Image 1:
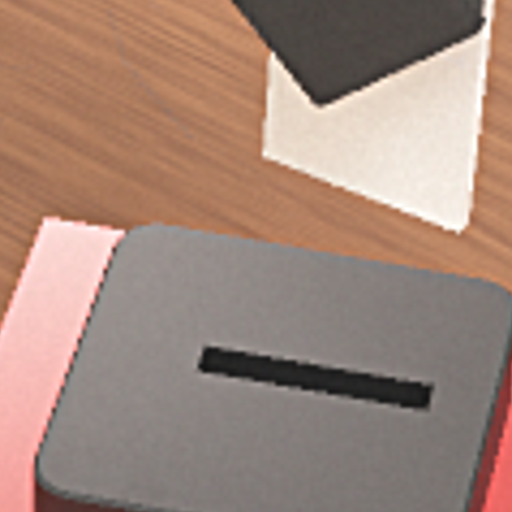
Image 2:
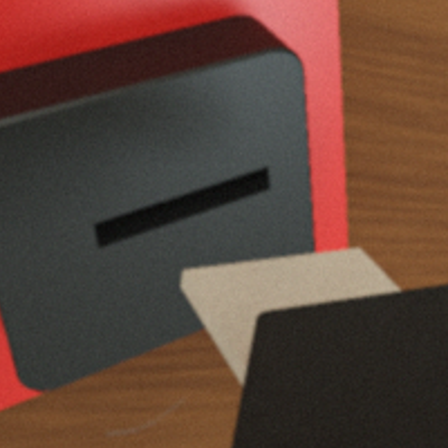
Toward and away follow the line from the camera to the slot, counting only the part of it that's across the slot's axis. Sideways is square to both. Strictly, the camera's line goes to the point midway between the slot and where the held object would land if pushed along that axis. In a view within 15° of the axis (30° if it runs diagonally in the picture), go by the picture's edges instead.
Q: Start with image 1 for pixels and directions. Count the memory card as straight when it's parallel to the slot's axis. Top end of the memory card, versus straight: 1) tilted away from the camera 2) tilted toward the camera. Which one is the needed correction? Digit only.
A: 2
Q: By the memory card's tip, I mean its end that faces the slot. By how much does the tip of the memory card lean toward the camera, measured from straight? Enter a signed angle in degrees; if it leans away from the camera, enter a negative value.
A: 3°
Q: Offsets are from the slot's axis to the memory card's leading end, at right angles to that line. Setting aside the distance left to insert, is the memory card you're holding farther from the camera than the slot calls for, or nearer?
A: Farther
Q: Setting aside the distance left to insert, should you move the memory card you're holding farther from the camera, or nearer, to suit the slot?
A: Nearer
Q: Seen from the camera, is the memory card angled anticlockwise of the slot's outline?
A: No
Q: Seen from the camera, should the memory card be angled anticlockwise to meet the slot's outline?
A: Yes
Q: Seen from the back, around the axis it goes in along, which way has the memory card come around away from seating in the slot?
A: Clockwise
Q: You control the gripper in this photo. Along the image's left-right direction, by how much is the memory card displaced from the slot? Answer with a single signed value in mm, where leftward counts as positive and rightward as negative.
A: -4.4 mm
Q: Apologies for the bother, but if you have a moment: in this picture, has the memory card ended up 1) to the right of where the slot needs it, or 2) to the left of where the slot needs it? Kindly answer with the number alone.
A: 1
